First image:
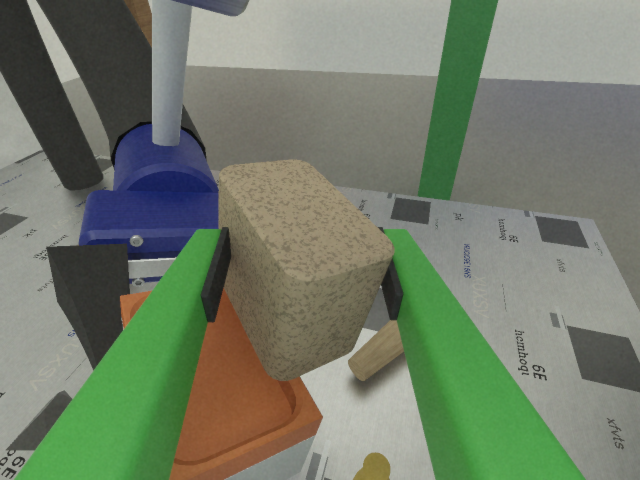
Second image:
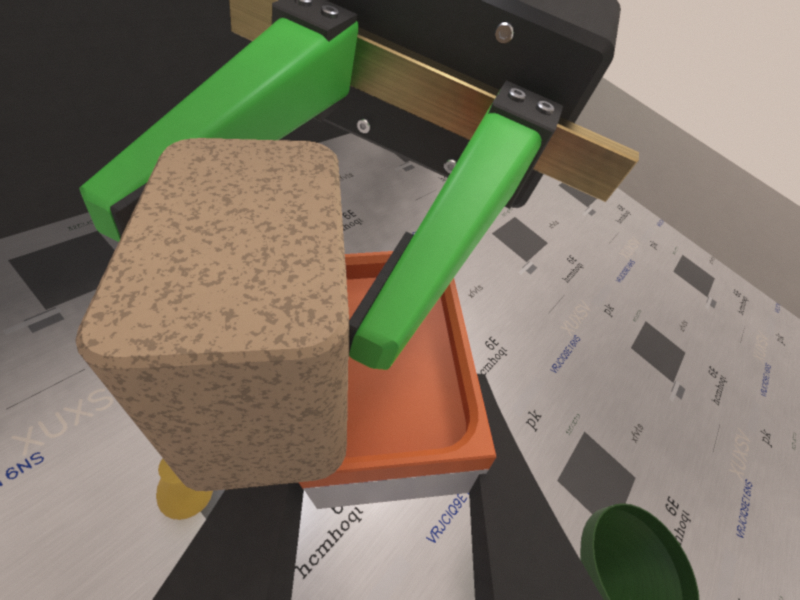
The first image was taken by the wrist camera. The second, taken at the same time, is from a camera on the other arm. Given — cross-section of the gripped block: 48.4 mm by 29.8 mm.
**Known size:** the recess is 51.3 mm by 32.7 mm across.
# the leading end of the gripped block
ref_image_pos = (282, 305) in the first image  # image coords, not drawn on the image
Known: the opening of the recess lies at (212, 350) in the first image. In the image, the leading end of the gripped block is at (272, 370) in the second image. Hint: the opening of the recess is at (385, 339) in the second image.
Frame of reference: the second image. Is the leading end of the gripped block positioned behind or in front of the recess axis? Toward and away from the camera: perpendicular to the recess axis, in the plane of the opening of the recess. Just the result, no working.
In front
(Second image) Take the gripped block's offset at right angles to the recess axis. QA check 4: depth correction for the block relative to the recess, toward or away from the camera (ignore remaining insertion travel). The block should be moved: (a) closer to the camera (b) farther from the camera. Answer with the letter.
b
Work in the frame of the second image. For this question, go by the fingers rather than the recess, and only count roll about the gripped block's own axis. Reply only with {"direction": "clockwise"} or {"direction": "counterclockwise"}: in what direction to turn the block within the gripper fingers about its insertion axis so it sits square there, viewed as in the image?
{"direction": "clockwise"}
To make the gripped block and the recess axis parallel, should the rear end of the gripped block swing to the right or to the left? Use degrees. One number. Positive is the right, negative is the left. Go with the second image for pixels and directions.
-6
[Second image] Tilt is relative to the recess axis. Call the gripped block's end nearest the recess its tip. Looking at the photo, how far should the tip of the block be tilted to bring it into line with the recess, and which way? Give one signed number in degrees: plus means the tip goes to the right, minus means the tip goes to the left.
6°
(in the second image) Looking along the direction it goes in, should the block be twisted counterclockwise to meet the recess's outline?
No.
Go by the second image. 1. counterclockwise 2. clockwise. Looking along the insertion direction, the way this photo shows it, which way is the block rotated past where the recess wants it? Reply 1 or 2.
1
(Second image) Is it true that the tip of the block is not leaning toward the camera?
No
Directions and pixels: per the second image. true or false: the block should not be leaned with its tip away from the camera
false
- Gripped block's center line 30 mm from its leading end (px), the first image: (296, 233)
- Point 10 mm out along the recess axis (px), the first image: (215, 324)
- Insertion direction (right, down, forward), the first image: [-0.23, 0.83, 0.50]
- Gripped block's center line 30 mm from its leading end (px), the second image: (249, 267)
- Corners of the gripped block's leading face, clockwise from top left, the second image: (219, 292), (335, 289), (343, 474), (178, 490)
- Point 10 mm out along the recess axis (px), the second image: (384, 314)
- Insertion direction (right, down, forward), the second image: [-0.01, 0.61, 0.79]
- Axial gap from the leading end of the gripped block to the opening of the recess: 3.0 mm
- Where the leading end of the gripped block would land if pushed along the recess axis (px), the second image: (275, 376)
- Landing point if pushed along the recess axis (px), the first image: (280, 312)
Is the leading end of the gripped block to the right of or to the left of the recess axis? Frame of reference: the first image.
Right
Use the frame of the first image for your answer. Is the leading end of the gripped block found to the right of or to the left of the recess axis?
Right
